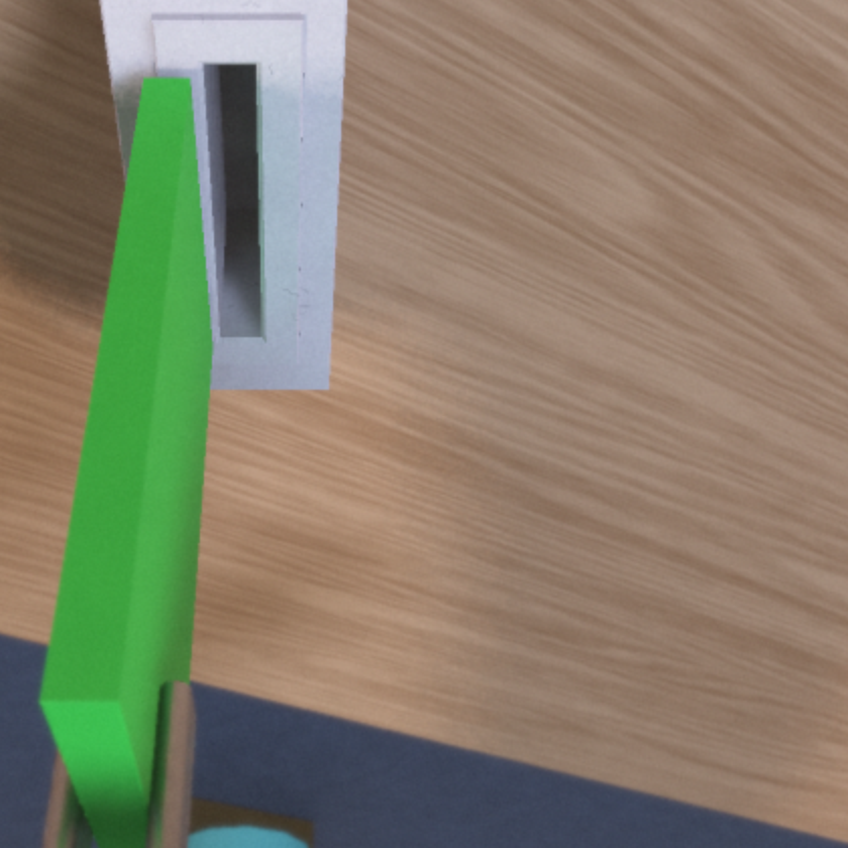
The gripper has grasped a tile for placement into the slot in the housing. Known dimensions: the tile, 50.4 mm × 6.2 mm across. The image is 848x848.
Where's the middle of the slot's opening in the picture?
(235, 219)
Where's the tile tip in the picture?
(182, 228)
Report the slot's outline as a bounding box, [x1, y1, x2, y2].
[202, 66, 261, 340]
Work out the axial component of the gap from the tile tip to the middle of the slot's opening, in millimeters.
2.2 mm
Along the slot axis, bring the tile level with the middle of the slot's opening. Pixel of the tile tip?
(183, 218)
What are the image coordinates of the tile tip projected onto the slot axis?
(235, 229)
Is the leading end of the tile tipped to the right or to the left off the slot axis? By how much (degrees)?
right, 1°
